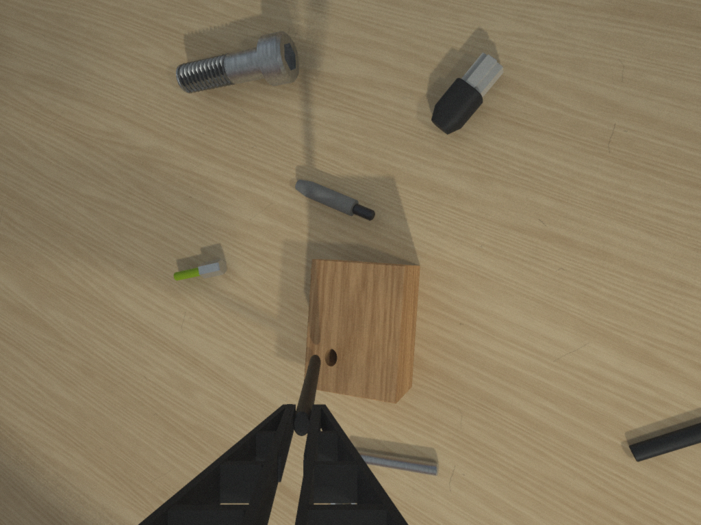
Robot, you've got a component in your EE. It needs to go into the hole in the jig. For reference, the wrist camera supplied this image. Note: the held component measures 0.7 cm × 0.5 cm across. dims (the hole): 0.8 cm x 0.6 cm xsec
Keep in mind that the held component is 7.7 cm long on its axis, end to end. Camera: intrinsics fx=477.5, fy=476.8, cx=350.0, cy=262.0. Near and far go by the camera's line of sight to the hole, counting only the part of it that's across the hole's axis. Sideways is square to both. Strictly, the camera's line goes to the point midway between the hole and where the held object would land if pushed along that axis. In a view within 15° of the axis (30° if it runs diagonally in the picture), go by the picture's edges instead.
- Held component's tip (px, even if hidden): (315, 362)
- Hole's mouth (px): (330, 357)
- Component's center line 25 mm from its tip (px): (312, 376)
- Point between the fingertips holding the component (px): (304, 414)
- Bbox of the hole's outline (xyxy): [324, 348, 337, 366]
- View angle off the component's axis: 13.1°
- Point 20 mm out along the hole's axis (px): (312, 366)
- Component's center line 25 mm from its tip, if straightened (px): (288, 374)
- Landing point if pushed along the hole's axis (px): (321, 359)
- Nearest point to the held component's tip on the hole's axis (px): (324, 360)

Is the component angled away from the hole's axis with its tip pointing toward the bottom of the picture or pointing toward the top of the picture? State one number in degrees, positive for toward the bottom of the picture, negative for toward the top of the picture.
-10.7

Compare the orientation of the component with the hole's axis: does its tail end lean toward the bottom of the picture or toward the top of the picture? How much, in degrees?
Down, 10.7°

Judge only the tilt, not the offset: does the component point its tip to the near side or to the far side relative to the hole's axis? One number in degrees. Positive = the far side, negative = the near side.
18.7

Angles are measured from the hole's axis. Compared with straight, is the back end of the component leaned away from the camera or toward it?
Toward the camera

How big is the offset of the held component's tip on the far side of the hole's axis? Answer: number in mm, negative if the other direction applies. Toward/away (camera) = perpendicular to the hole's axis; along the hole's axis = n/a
5

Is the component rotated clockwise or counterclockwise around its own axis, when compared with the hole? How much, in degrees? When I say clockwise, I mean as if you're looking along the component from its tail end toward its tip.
Counterclockwise, 3.2°
